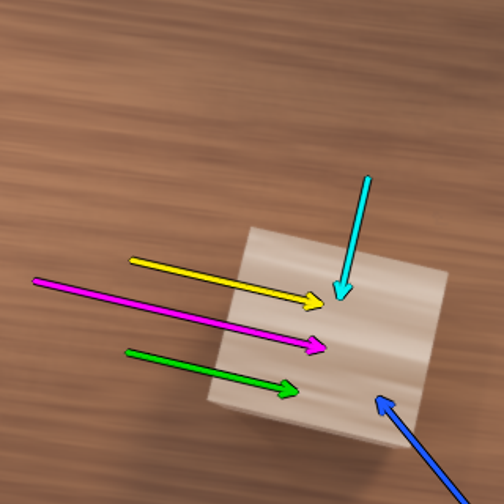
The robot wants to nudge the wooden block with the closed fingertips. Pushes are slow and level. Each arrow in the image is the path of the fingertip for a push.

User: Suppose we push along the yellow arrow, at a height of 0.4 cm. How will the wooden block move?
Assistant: It slides, and turns clockwise by about 35° (seen from above).
